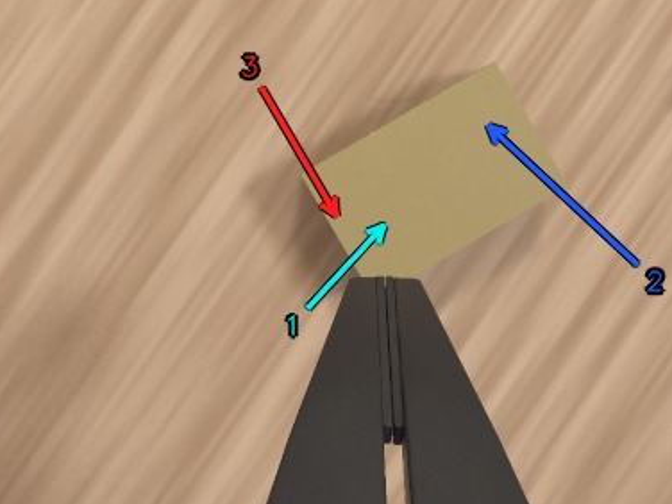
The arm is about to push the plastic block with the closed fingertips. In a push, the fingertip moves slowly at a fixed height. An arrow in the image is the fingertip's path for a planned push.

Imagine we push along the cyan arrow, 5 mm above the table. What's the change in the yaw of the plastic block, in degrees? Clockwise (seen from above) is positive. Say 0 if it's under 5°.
0
